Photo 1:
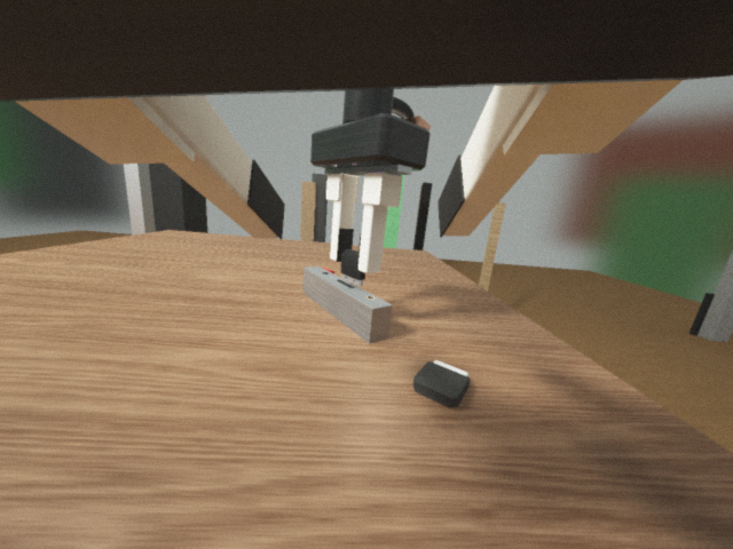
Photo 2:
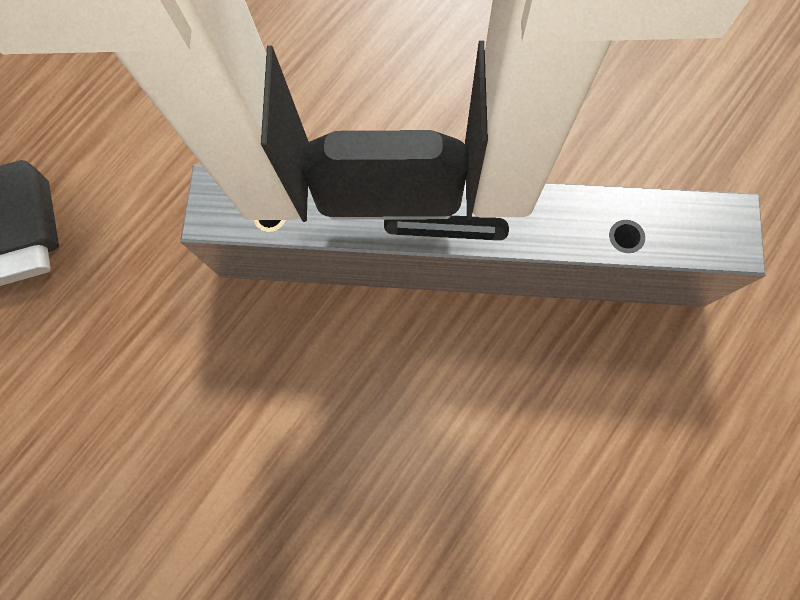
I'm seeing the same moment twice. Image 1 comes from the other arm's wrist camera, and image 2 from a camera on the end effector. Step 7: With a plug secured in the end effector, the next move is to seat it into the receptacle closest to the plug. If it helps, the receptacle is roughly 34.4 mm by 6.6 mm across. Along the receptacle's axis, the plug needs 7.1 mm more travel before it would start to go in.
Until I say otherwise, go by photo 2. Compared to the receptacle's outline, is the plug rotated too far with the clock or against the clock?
against
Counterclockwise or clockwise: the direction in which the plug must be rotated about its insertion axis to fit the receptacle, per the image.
clockwise
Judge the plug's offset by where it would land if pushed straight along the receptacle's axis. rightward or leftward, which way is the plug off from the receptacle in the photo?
leftward
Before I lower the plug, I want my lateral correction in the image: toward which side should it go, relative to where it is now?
The right.
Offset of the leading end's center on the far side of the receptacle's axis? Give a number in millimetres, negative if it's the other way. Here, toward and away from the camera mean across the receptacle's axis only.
2.1
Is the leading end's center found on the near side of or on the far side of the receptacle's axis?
far side
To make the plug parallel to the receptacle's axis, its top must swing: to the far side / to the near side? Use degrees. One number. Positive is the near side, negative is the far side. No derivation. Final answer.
1
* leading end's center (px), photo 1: [352, 281]
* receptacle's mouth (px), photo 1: [345, 283]
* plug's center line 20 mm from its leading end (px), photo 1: [353, 263]
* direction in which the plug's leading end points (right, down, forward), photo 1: [-0.07, 0.97, 0.25]
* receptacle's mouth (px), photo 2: [446, 226]
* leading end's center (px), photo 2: [389, 209]
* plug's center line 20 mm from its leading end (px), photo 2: [386, 175]
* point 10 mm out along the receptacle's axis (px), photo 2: [447, 212]
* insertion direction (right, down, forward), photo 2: [0.03, 0.24, 0.97]
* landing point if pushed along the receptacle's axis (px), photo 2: [390, 219]
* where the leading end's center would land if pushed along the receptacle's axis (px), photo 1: [351, 287]
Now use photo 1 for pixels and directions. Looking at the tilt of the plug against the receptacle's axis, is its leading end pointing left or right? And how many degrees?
1° right
